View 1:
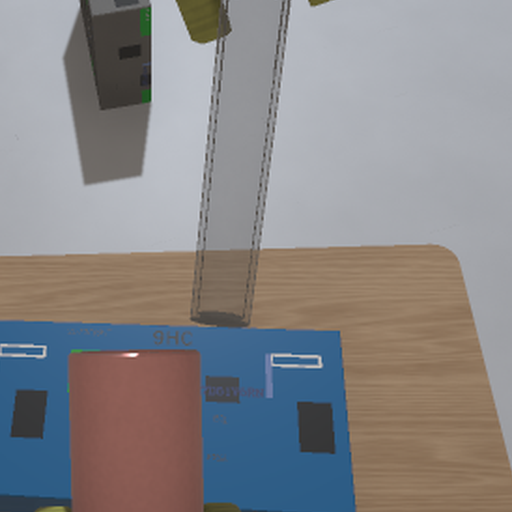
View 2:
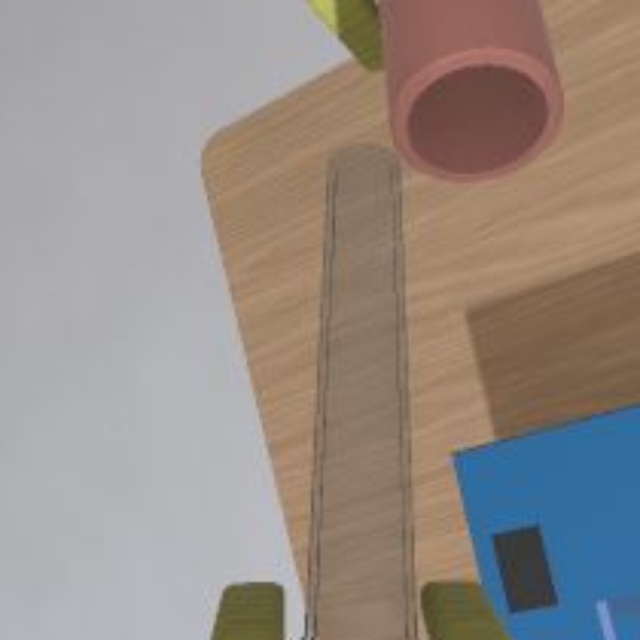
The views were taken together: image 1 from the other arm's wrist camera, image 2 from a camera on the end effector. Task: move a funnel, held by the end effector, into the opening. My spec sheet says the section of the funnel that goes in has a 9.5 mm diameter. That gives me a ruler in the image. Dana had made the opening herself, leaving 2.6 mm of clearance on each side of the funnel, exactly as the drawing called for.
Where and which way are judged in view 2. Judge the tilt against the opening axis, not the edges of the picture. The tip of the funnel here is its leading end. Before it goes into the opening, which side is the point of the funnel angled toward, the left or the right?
It's angled toward the right.
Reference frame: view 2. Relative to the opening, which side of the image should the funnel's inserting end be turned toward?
Left
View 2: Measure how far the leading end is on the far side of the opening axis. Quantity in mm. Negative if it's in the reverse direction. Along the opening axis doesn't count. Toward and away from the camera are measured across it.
0
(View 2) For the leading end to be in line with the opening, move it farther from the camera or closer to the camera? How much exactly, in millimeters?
0 mm
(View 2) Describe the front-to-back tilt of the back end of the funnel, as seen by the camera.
Leaning away from the camera
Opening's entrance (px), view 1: (133, 351)
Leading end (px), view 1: (219, 322)
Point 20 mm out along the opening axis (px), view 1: (130, 206)
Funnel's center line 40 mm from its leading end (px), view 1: (251, 35)
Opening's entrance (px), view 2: (476, 122)
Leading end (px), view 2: (363, 165)
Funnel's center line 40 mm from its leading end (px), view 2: (361, 540)
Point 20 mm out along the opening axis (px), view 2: (501, 265)
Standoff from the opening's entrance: 4 mm
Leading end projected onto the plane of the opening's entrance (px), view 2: (362, 141)
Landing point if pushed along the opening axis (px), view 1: (220, 350)
